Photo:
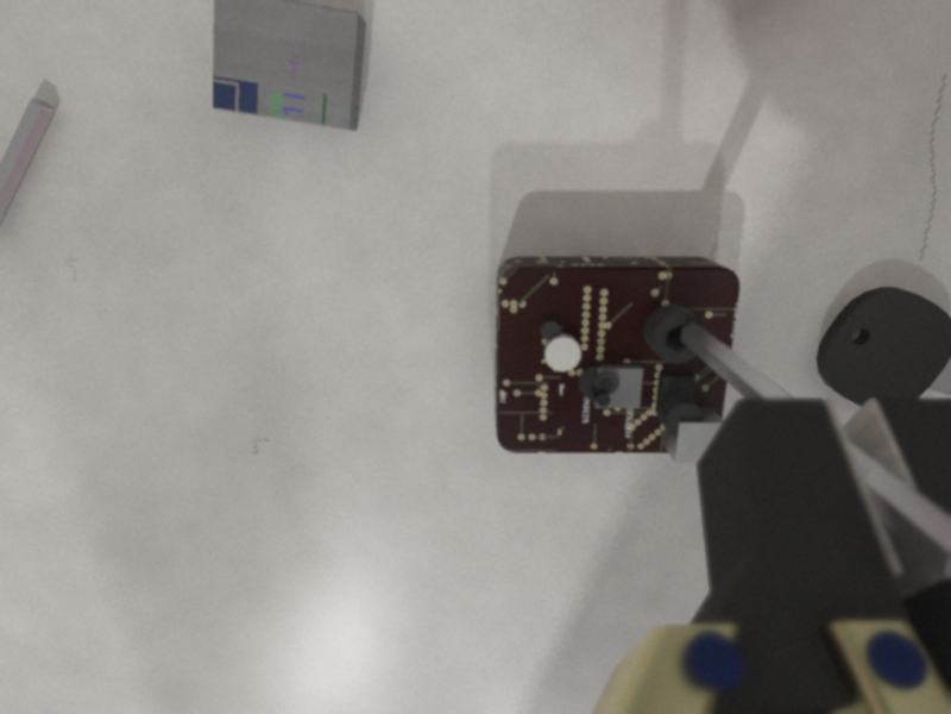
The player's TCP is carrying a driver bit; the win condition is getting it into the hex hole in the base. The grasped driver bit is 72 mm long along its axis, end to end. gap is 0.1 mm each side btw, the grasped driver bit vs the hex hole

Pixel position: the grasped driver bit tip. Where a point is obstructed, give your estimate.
(691, 334)
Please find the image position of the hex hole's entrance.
(679, 338)
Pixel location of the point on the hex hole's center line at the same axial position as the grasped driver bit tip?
(679, 338)
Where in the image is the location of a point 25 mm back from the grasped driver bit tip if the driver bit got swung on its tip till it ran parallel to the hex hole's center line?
(744, 377)
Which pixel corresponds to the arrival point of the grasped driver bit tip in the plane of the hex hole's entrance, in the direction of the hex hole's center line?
(691, 333)
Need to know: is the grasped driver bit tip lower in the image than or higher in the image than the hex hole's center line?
higher
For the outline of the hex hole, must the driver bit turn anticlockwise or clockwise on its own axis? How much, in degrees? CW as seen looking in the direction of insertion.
0.0 degrees
